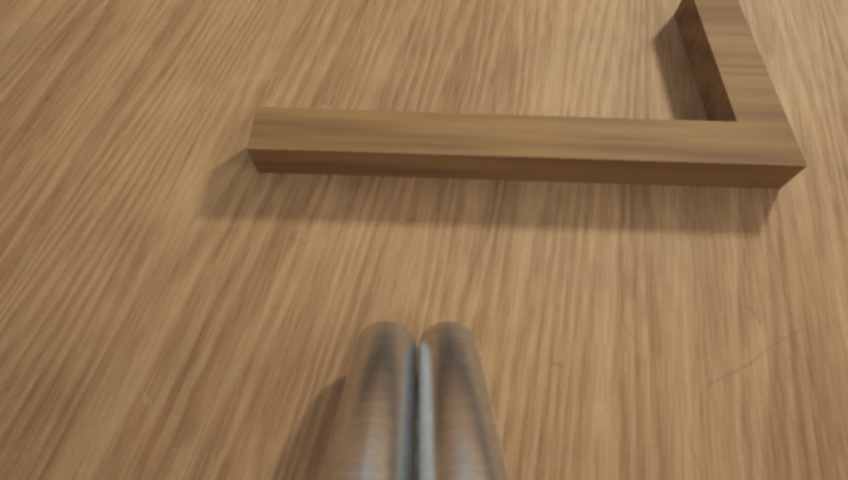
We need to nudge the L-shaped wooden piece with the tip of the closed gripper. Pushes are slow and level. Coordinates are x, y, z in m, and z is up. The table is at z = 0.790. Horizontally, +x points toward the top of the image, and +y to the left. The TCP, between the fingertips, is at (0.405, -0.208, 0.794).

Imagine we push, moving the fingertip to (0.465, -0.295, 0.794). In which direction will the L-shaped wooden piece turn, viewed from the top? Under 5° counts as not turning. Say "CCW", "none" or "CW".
CCW

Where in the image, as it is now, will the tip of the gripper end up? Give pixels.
(716, 144)

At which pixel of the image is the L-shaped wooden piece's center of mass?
(584, 121)

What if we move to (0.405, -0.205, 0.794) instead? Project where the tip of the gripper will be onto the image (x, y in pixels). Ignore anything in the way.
(402, 345)

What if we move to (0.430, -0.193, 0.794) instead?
(358, 248)

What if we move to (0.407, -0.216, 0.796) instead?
(452, 335)

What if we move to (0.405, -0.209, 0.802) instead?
(421, 335)

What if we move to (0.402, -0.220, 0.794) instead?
(469, 360)

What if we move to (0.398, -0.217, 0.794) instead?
(457, 379)
